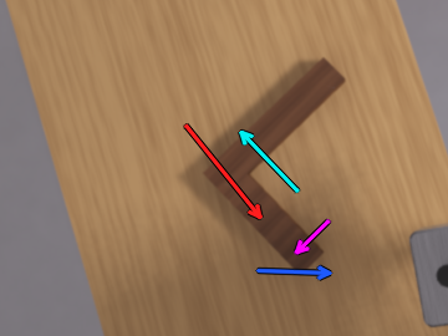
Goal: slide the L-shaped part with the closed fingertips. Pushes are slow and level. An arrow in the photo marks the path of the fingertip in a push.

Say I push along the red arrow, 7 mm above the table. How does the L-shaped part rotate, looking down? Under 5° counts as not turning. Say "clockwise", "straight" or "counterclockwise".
counterclockwise
